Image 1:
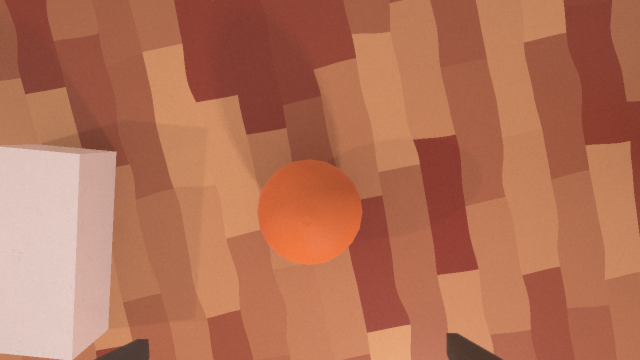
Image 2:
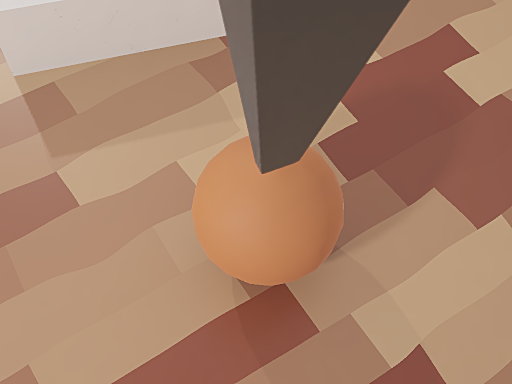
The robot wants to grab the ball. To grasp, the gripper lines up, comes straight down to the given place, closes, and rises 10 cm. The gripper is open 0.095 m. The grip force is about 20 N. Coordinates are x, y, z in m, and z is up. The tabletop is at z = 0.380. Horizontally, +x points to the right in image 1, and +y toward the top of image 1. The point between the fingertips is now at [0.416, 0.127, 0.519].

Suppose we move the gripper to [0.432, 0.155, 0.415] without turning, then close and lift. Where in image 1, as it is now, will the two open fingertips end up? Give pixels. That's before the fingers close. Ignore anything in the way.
[253, 209] and [427, 204]

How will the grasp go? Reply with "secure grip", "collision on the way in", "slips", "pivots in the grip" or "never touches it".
secure grip
